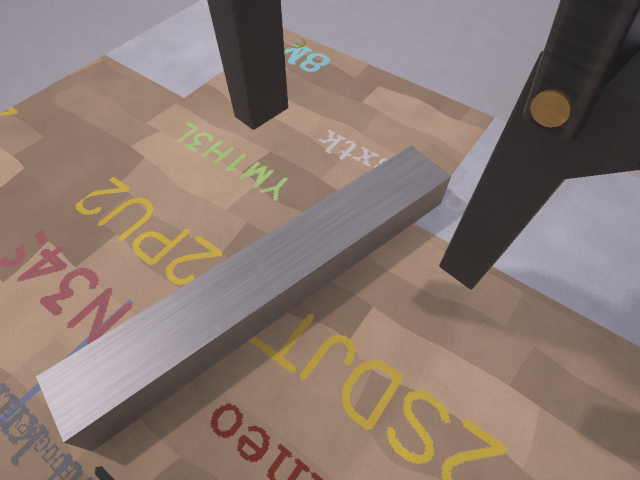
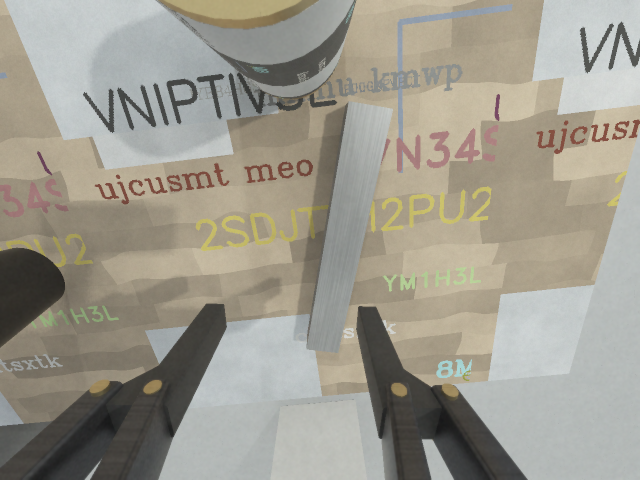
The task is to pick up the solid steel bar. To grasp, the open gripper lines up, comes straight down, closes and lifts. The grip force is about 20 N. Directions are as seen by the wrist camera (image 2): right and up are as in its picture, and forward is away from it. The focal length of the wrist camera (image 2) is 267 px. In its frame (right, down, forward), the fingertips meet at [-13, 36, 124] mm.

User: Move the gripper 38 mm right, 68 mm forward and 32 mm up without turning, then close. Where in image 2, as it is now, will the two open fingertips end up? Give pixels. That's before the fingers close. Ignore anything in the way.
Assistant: [312, 244] and [396, 245]

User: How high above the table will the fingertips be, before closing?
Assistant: 13 mm

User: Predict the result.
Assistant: It's held firmly, and lifts cleanly.

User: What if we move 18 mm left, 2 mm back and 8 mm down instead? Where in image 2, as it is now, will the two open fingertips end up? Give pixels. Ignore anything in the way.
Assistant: [184, 335] and [318, 337]

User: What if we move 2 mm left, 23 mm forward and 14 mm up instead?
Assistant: [236, 278] and [347, 280]

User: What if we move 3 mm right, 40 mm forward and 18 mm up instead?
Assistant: [253, 267] and [352, 269]

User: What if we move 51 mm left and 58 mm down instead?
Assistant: [115, 442] and [247, 443]
